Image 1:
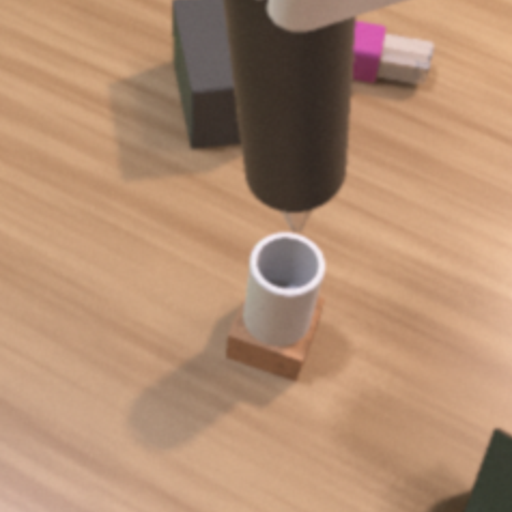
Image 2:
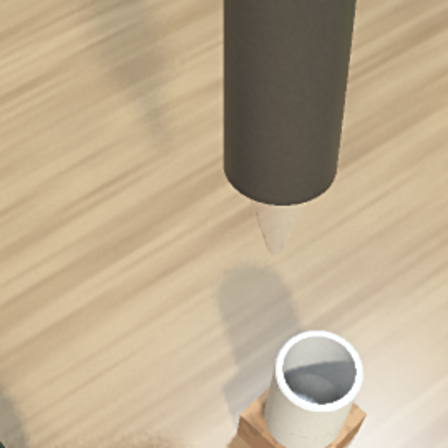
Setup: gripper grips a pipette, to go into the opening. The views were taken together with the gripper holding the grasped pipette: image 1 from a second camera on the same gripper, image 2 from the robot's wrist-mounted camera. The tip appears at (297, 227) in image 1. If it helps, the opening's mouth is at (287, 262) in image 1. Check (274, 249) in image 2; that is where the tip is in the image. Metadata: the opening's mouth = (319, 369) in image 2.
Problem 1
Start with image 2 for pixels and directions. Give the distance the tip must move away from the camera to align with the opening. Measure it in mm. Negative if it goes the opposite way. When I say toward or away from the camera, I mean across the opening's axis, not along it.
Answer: -4.2
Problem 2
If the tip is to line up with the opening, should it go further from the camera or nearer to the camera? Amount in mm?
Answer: 4.2 mm nearer
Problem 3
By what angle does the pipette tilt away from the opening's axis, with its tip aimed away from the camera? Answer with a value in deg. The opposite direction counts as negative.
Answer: -9
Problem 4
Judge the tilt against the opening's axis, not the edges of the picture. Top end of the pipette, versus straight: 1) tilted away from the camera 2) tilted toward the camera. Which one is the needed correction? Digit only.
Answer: 2
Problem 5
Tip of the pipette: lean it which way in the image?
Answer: Left
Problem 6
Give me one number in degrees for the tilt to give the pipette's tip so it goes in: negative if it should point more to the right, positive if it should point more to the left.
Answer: +5°
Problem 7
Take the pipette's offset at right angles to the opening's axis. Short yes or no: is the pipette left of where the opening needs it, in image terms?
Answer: Yes
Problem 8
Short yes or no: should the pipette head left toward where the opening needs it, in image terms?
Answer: No
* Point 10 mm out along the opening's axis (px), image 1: (292, 236)
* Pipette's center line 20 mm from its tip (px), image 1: (295, 167)
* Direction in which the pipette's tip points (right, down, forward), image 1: [0.11, 0.39, 0.91]
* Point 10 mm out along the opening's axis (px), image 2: (327, 347)
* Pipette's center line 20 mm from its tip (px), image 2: (280, 161)
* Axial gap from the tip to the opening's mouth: 31.8 mm
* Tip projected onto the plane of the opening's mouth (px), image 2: (259, 333)
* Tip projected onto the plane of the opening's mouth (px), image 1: (280, 313)
